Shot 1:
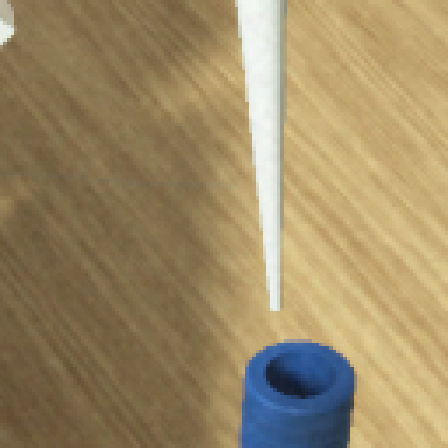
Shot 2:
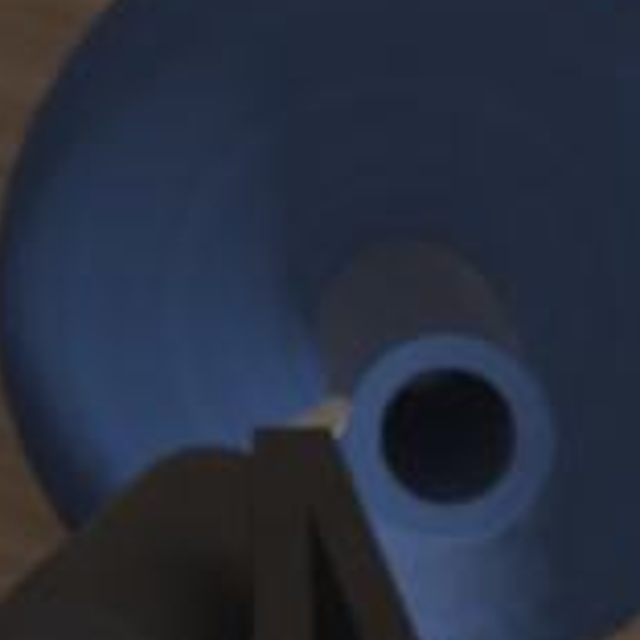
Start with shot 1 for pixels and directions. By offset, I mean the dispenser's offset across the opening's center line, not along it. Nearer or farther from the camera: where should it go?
nearer

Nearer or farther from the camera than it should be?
farther

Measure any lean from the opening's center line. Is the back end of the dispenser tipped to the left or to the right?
left

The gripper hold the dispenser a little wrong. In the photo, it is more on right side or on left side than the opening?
Left side

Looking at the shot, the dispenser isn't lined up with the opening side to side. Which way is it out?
Left

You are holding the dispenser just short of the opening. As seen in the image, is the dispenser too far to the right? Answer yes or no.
No

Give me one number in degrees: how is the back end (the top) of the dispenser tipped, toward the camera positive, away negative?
-5.8°

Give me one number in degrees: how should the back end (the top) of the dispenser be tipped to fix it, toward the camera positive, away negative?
+5.8°

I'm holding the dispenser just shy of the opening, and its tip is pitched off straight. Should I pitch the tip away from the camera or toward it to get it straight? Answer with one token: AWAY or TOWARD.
AWAY
